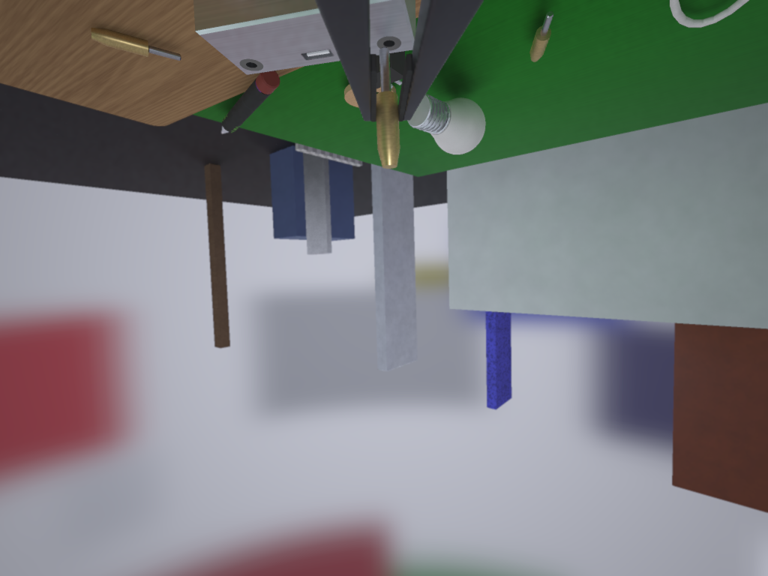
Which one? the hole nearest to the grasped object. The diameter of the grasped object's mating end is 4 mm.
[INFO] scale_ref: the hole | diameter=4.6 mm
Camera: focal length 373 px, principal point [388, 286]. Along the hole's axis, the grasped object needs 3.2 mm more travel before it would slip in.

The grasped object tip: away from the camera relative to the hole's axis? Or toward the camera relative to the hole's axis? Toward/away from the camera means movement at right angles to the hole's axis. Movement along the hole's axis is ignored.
Toward
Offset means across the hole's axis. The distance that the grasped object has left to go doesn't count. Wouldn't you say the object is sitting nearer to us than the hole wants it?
Yes
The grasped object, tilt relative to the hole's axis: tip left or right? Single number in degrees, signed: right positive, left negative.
-1
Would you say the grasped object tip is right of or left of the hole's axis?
Left
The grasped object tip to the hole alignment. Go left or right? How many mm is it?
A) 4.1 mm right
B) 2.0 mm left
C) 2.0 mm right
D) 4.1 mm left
C
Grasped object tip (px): [384, 49]
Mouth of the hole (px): [389, 43]
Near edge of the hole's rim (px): [389, 40]
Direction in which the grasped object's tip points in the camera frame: [-0.05, -1.00, -0.06]
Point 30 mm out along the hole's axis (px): [391, 121]
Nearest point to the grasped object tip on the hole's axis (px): [389, 51]
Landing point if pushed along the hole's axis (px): [383, 40]
